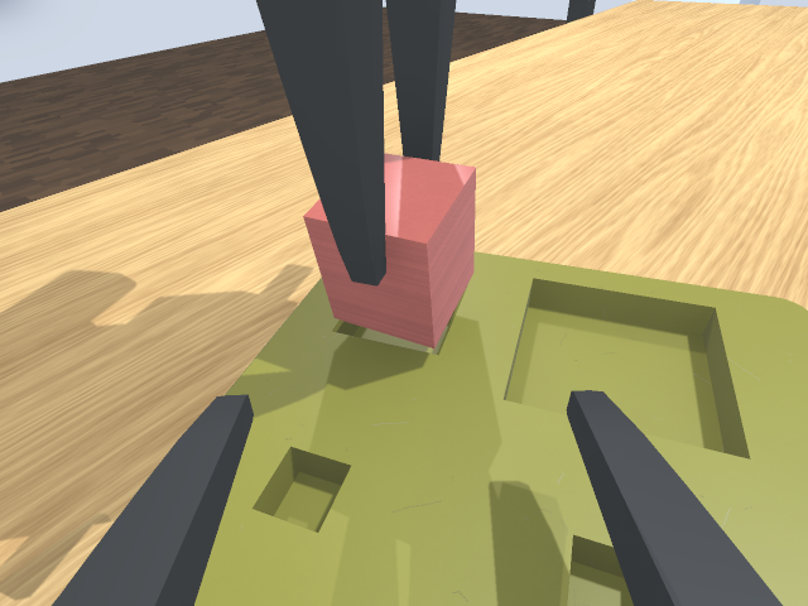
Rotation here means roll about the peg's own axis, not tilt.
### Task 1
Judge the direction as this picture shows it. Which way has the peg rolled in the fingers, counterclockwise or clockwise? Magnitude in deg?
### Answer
Clockwise, 6 degrees
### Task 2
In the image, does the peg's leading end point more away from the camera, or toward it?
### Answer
Away
